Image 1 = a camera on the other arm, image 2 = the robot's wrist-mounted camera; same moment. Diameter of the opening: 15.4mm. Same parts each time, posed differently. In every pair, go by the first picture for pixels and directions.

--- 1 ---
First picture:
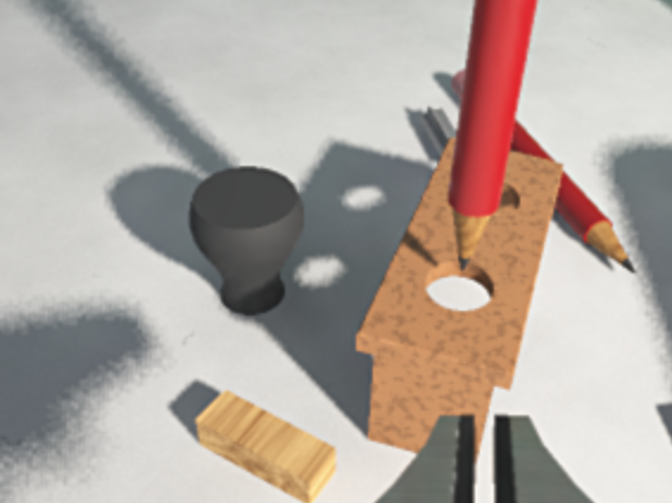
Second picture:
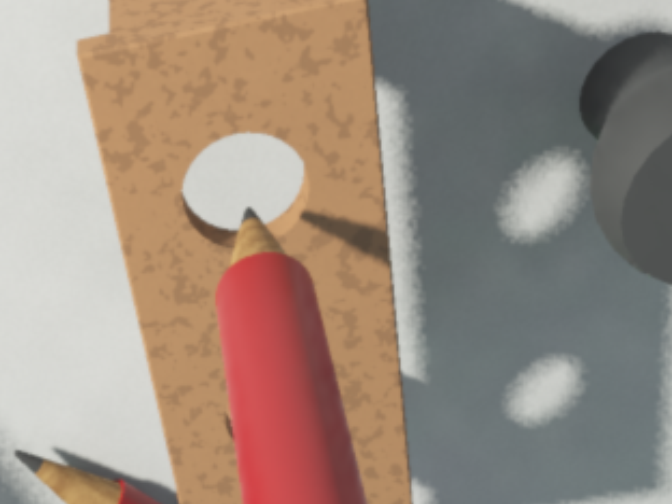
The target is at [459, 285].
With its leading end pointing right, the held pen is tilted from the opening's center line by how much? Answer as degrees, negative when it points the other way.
0
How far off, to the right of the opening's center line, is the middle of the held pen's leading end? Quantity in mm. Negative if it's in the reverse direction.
0.0
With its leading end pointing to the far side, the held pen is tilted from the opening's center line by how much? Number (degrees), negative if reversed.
0
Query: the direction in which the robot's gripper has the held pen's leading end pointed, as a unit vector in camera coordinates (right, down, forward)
[-0.13, 0.78, 0.61]

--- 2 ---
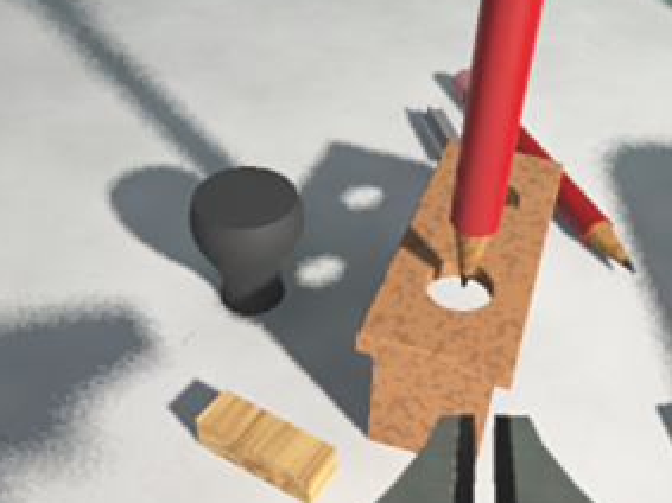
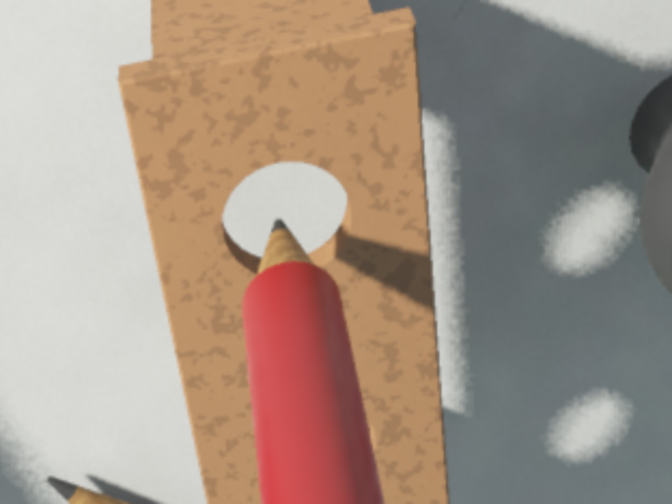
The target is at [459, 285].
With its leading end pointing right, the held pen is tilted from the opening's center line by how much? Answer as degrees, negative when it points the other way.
0
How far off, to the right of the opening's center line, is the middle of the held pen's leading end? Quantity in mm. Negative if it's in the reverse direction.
0.9
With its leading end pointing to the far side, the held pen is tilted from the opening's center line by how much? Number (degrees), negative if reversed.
0
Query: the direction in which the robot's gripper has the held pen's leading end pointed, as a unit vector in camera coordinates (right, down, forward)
[-0.14, 0.78, 0.61]

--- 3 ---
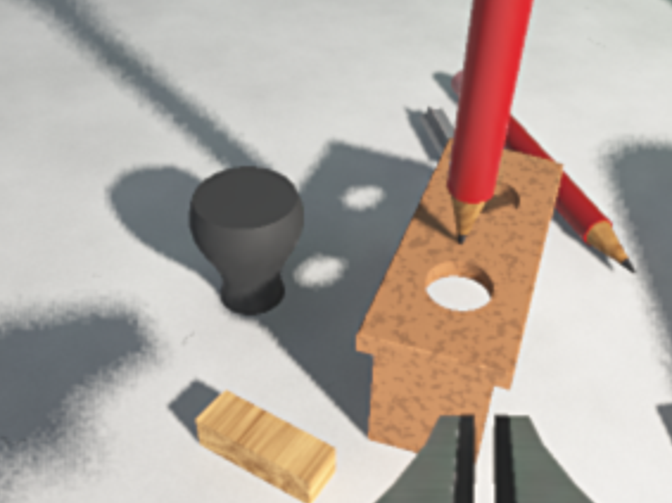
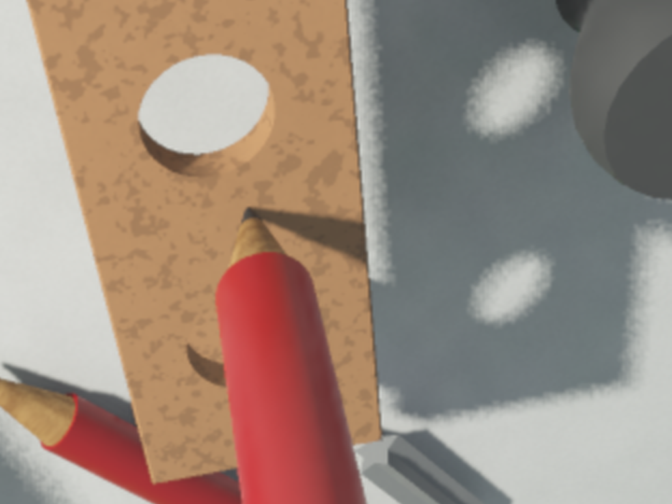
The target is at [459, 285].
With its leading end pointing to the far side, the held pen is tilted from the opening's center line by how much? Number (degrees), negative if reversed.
8
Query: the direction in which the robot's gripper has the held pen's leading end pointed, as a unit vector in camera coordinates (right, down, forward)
[-0.13, 0.69, 0.71]

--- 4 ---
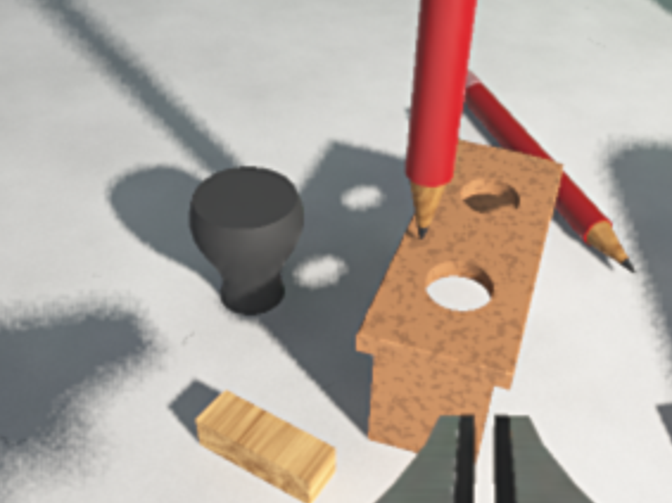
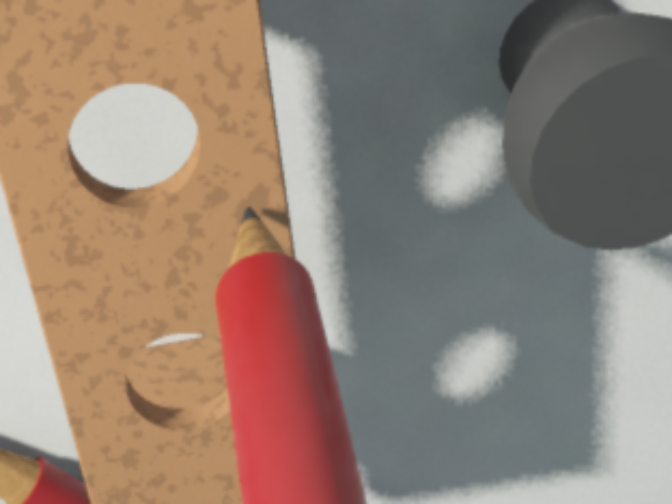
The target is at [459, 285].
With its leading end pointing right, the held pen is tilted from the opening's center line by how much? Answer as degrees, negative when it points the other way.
0
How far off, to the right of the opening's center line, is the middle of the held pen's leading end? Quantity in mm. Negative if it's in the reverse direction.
-10.1
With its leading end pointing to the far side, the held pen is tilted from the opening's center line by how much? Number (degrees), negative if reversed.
0
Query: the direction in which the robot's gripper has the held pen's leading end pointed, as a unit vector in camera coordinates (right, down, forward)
[-0.13, 0.78, 0.61]

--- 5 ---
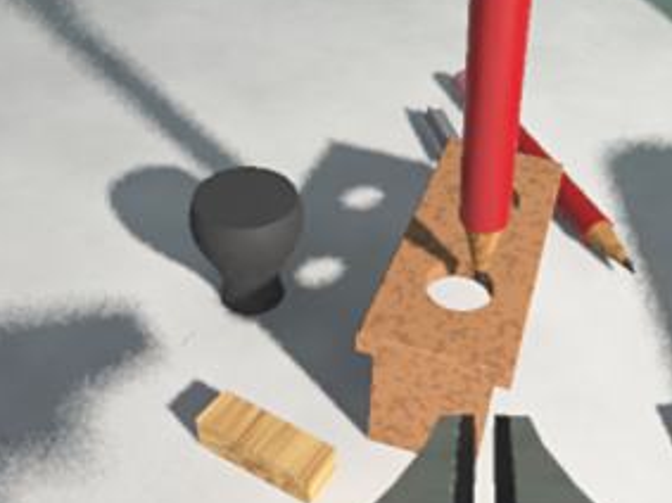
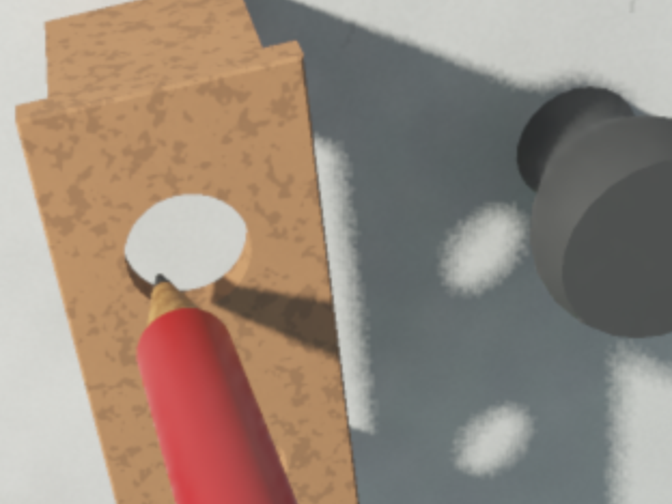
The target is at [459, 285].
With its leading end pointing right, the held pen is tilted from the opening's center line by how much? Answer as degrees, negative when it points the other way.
4
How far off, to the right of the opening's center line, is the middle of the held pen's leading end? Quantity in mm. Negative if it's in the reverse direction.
4.2
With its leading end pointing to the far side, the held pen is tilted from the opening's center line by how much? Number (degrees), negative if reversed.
2
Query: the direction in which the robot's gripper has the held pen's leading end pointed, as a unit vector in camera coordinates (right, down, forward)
[-0.06, 0.77, 0.63]

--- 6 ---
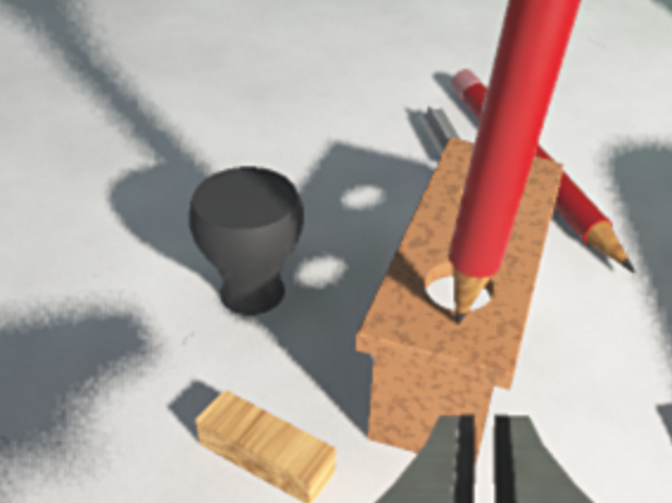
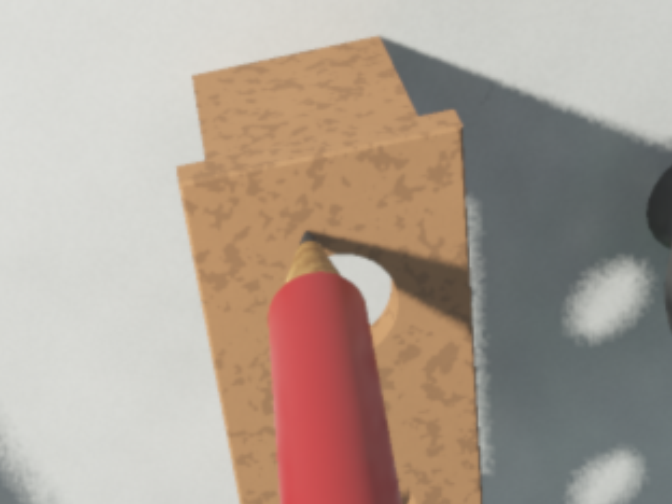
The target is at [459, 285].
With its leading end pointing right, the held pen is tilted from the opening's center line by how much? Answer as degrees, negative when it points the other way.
-4
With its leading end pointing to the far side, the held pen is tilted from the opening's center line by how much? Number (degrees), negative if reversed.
1
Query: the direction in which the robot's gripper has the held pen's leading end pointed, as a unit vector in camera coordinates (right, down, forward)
[-0.20, 0.75, 0.63]
